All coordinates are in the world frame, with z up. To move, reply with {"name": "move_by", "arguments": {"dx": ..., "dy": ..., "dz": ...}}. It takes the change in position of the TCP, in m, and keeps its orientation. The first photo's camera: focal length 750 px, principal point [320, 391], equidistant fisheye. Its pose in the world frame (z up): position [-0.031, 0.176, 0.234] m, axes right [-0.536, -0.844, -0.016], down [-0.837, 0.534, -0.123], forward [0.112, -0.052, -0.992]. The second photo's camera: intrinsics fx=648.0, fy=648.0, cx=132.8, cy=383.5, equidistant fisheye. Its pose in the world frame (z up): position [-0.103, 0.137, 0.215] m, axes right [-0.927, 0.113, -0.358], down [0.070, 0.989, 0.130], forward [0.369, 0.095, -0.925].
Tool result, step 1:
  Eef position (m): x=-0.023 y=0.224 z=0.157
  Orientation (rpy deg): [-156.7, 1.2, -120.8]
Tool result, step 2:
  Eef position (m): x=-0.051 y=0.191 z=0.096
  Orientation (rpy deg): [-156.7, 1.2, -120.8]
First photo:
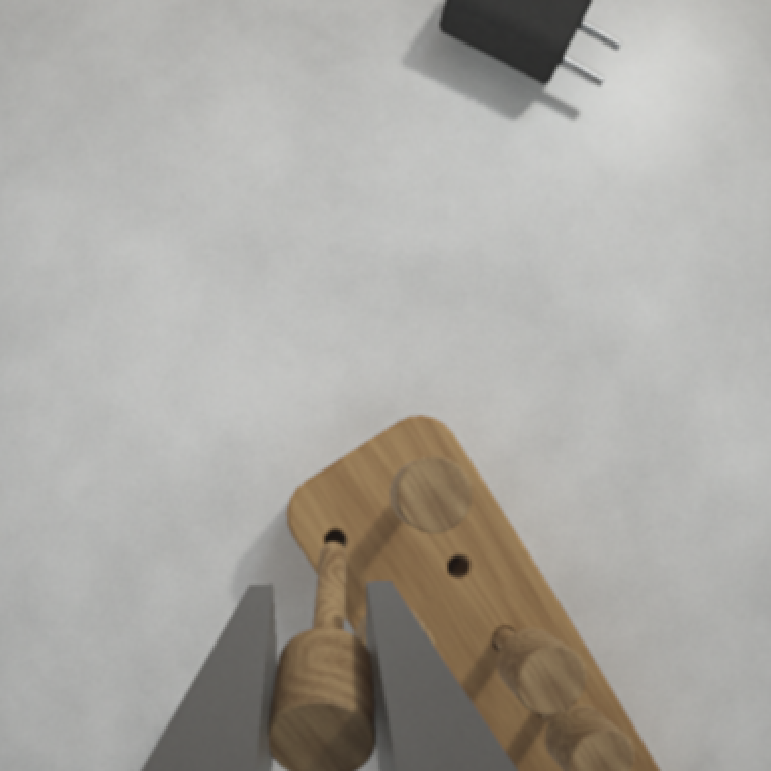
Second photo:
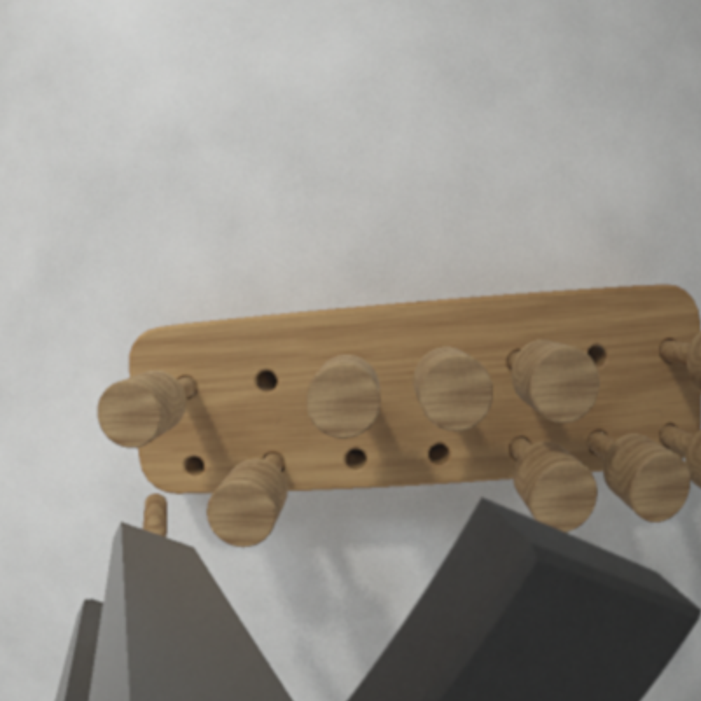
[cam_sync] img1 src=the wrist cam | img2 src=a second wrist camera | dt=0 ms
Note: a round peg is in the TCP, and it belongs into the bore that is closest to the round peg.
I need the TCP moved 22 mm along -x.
{"name": "move_by", "arguments": {"dx": -0.022, "dy": 0.000, "dz": 0.000}}

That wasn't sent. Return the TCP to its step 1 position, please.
{"name": "move_by", "arguments": {"dx": 0.028, "dy": 0.033, "dz": 0.061}}
